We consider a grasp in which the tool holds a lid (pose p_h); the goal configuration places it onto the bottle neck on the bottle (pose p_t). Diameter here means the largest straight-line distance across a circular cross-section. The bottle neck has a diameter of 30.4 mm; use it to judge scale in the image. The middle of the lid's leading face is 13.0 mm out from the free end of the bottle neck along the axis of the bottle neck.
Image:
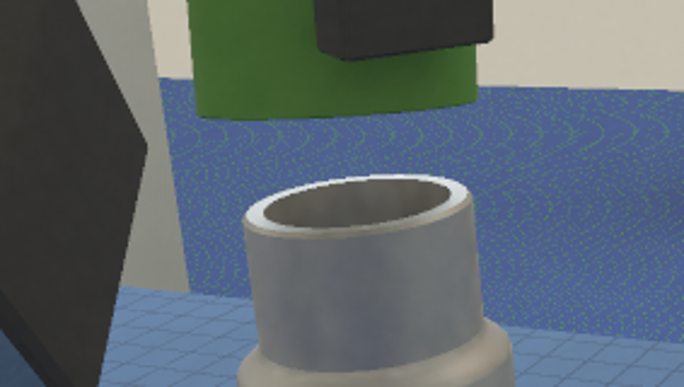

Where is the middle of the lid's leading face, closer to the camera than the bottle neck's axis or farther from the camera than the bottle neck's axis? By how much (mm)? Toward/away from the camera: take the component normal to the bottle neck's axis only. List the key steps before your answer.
Bottom at [339, 107], bottle neck at [358, 201]
Gap along the axis ≈ 13.0 mm
Pushed straight on, it lands at [351, 203]
Its miss has a component of 0.6 px closer to the camera
Scale that way ≈ 1.83 px/mm
Offset = 0.6 / 1.83 = 0.3 mm
Answer: 0.3 mm closer
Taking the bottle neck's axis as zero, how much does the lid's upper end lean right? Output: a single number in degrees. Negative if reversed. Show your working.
Bottom at [339, 107]
10 mm back along its center line: [334, 30]
If it were straight, that would be at [331, 31]
The difference has a component of 3.4 px right
At about 7.86 px/mm, that's 3.4 / 7.86 = 0.4 mm
Its upper end leans asin(0.4 / 10) = 2° that way, so its bottom points left
Answer: +2
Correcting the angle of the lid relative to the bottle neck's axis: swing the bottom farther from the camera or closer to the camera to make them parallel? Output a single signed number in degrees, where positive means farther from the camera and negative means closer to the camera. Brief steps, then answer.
If it were straight, the lid would be seen about 80° from end-on
It's seen about 86° from end-on
Its upper end leans 86 - 80 = 6° farther from the camera, so its bottom points closer to the camera
Answer: +6
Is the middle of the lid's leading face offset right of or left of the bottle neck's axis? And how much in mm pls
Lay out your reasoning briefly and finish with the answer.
Bottom at [339, 107], bottle neck at [358, 201]
Gap along the axis ≈ 13.0 mm
Pushed straight on, it lands at [351, 203]
Its miss has a component of 7.1 px left
Scale that way ≈ 7.63 px/mm
Offset = 7.1 / 7.63 = 0.9 mm
Answer: 0.9 mm left
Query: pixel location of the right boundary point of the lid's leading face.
[478, 99]
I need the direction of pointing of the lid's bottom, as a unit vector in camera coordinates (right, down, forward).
[0.04, 0.99, 0.14]
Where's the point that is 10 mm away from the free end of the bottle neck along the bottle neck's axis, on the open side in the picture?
[349, 128]
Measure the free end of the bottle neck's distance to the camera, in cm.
20.2 cm
